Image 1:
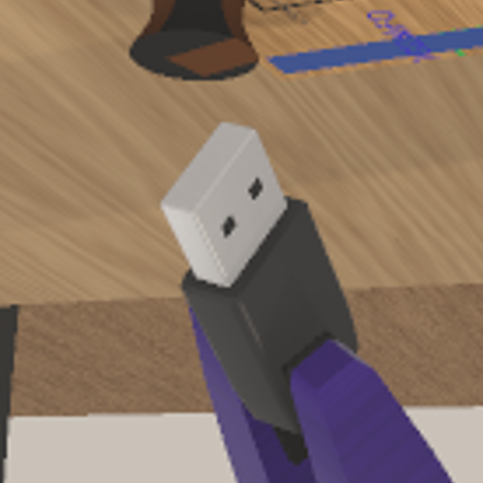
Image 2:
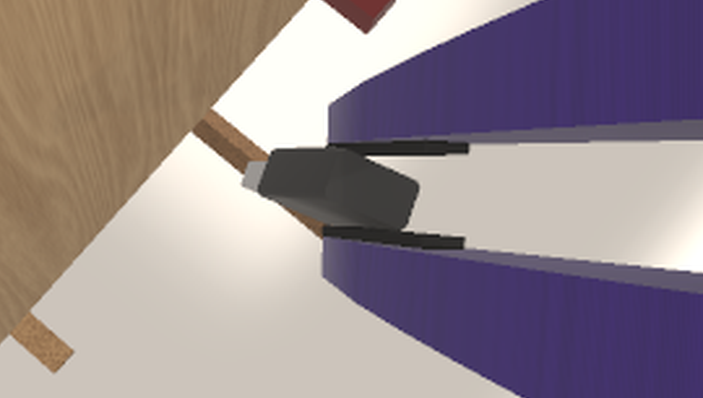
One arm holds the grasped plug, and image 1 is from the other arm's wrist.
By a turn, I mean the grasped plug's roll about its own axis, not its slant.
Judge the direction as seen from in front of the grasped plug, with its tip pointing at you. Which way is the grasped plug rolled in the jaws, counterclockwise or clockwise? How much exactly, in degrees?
19° counterclockwise
